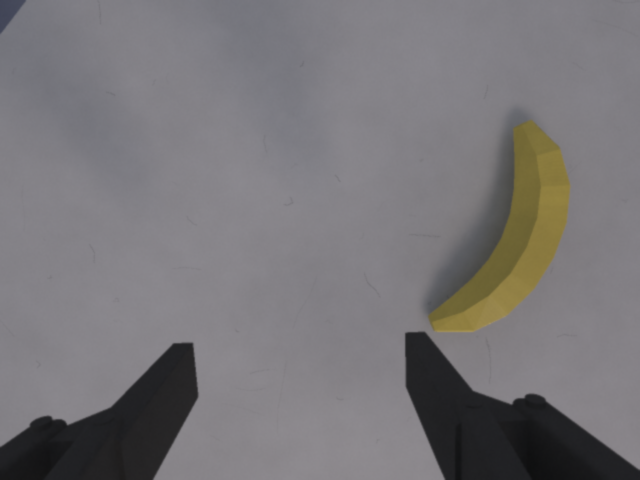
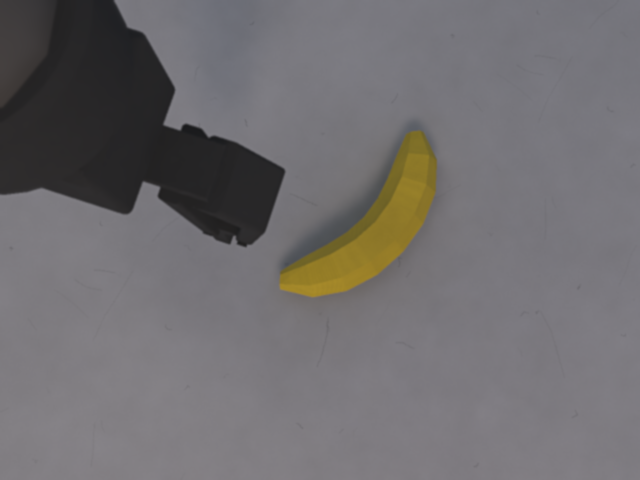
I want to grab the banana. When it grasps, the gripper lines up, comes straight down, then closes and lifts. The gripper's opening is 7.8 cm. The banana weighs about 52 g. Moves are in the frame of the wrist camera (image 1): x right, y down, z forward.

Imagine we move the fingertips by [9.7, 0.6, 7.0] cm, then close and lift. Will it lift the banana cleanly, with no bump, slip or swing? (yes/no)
no
